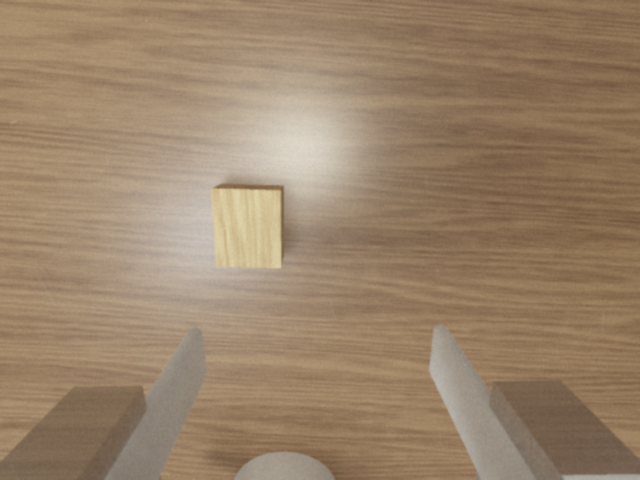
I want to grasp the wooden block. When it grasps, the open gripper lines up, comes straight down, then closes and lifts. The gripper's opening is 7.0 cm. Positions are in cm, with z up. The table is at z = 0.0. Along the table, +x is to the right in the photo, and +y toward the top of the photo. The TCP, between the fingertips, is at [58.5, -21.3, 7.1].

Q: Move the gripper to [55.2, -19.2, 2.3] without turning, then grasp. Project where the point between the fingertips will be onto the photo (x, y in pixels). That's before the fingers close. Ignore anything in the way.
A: [241, 239]

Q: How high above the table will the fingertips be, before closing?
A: 2.3 cm

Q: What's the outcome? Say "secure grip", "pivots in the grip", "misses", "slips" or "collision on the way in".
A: misses

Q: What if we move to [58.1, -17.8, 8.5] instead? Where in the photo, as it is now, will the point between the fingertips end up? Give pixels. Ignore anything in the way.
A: [303, 259]

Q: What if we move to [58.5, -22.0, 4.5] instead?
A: [317, 323]
